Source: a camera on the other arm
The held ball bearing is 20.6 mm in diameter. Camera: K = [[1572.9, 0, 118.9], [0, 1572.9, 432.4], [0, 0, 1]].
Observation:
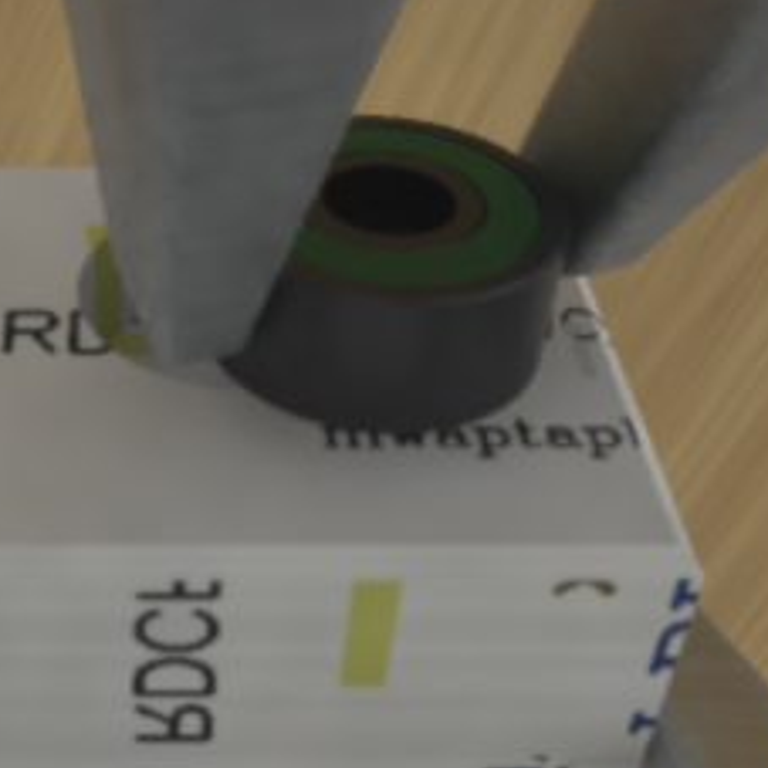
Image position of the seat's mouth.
(239, 287)
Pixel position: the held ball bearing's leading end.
(369, 326)
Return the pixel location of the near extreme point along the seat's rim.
(224, 389)
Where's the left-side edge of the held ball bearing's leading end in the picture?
(202, 309)
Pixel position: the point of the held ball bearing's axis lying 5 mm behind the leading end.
(380, 257)
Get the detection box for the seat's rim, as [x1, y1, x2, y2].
[78, 200, 404, 389]
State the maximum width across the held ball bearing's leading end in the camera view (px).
341 px
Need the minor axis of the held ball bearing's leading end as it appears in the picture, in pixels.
195 px
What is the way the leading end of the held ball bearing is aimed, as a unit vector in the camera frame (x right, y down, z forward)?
[-0.02, 0.77, 0.64]
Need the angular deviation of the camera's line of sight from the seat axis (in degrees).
55°
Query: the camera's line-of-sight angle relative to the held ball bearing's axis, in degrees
55°
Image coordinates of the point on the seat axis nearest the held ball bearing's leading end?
(240, 275)
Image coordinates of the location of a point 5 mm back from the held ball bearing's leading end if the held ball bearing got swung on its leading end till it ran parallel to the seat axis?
(378, 258)
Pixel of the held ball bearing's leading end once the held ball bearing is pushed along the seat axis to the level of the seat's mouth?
(368, 338)
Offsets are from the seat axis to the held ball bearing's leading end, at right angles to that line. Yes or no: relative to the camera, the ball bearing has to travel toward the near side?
No
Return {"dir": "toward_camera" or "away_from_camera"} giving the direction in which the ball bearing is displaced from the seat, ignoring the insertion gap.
{"dir": "toward_camera"}
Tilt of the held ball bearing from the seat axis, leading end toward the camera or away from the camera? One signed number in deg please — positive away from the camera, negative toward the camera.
-1
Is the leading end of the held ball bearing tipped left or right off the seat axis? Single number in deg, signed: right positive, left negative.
-1
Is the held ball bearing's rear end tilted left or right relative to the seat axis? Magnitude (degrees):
Right, 1°
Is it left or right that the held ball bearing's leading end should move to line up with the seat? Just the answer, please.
Left
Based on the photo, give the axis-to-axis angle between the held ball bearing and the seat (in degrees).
2°
